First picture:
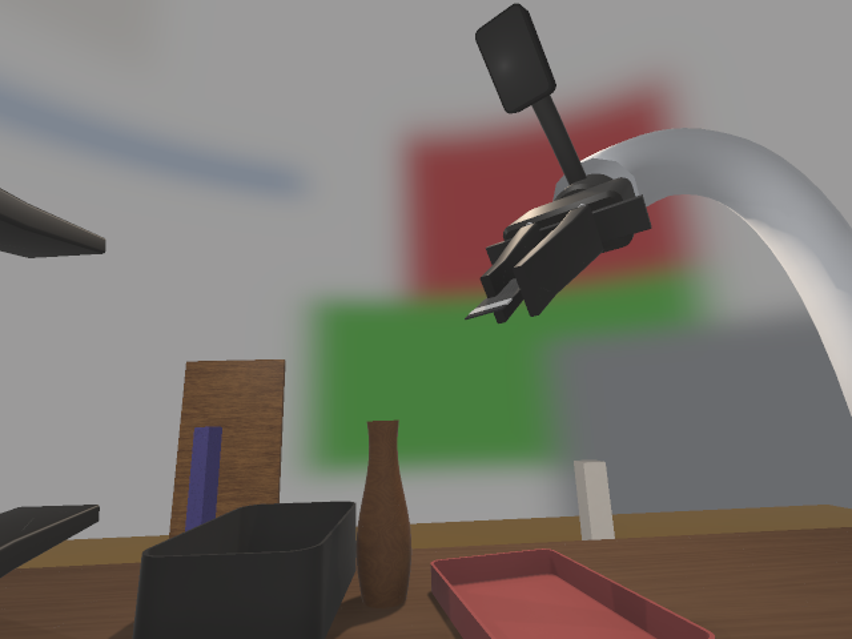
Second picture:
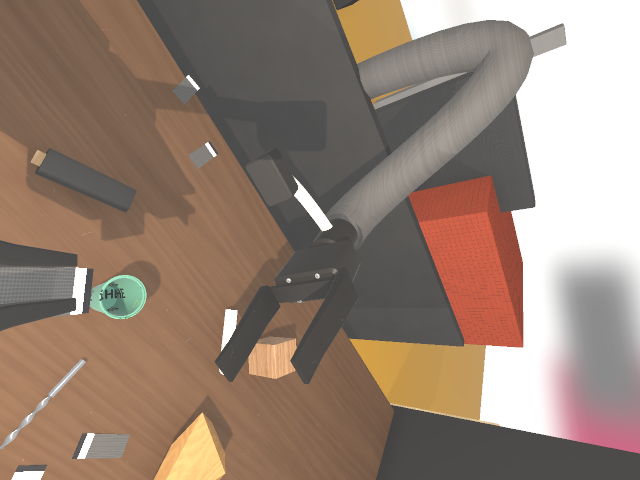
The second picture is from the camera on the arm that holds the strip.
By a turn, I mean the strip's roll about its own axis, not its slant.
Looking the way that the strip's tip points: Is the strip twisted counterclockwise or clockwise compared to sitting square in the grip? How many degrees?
Clockwise, 3°
